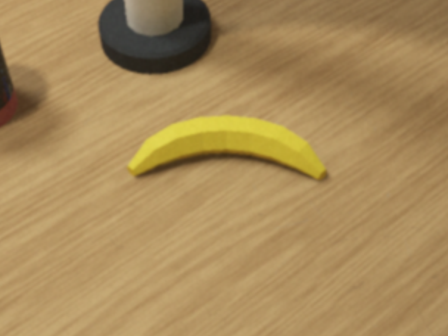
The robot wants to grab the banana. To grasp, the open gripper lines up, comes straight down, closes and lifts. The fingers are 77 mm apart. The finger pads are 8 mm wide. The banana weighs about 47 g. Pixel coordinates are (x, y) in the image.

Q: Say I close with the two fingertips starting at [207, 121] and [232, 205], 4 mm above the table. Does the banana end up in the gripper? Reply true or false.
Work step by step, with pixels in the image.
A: Way in: clear.
The fingers overlap it by 19 mm from their tips.
Width at the pads: 26 mm
Once gripped, the pads press on it head-on.
Weight: about 47 g
Center of mass: [226, 142], 11 mm horizontally from the middle of where it's gripped
The pads can hold that.
Answer: true
